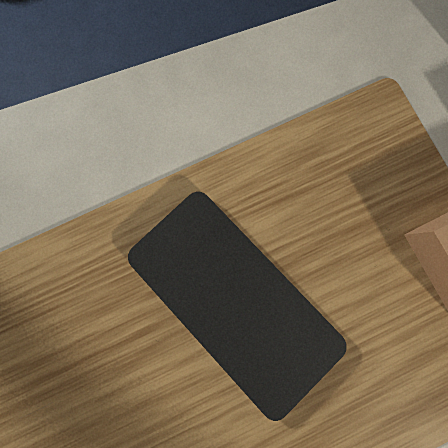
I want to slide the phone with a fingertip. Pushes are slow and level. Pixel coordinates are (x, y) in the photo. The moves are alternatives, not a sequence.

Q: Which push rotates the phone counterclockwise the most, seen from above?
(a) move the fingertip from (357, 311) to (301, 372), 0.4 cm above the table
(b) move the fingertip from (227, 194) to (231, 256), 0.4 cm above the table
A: (b)

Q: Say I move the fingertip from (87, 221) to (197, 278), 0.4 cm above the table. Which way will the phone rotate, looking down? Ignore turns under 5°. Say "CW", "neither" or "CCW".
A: neither

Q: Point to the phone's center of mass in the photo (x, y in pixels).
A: (234, 299)

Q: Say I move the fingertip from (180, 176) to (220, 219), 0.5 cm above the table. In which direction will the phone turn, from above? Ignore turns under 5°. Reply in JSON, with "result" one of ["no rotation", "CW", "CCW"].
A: {"result": "CW"}

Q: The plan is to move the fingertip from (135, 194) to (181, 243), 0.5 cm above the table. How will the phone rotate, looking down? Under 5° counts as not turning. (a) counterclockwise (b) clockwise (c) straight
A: c

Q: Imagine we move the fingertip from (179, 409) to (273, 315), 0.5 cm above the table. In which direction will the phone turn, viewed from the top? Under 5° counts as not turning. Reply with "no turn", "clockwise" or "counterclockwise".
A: counterclockwise

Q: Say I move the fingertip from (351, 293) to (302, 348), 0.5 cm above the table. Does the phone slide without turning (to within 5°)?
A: No.

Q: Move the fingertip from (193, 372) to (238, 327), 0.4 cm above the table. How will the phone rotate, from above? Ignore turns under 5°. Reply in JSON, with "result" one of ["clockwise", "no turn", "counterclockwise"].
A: {"result": "counterclockwise"}

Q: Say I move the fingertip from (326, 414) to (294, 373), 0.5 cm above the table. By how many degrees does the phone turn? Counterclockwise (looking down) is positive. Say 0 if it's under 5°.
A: 0

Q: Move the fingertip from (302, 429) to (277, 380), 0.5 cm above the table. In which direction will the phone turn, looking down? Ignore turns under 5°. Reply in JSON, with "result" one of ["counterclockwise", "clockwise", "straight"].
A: {"result": "straight"}
